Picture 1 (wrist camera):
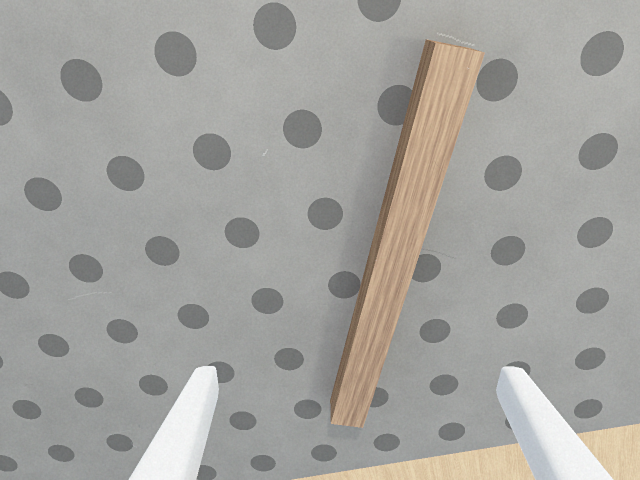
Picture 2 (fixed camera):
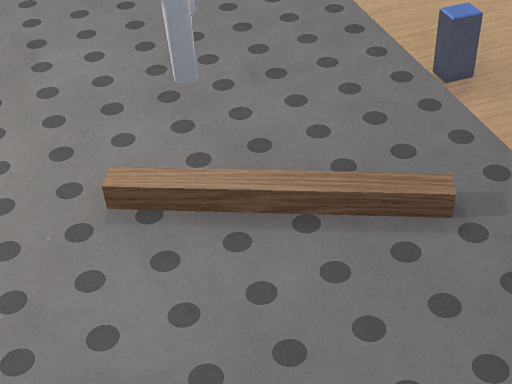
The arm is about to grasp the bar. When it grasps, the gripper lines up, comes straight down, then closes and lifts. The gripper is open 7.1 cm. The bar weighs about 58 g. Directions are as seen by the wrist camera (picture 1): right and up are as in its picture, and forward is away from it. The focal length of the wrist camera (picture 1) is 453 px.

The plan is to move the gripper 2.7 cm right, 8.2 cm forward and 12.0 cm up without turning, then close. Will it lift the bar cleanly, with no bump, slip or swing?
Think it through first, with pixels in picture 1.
Open fingertips: [323, 45] and [487, 45]
Their height above the table: 0.9 cm
Way in: clear.
The fingers overlap it by 1.1 cm from their tips.
Width at the pads: 2.1 cm
Once gripped, the pads press on it head-on.
Weight: about 58 g
Center of mass: [388, 268], 11.3 cm horizontally from the middle of where it's gripped
The pads can hold that.
Answer: Yes.

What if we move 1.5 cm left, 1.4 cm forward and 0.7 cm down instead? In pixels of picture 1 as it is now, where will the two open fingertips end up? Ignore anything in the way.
[175, 386] and [425, 387]

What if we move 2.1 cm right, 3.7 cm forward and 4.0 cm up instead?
[304, 224] and [515, 224]

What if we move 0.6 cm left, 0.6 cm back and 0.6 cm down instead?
[185, 410] and [480, 411]

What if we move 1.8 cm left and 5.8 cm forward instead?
[204, 332] and [391, 332]

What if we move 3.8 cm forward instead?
[243, 344] and [453, 344]

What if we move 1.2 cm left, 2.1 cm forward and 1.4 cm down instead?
[192, 405] and [430, 406]

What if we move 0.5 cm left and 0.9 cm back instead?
[185, 391] and [491, 392]
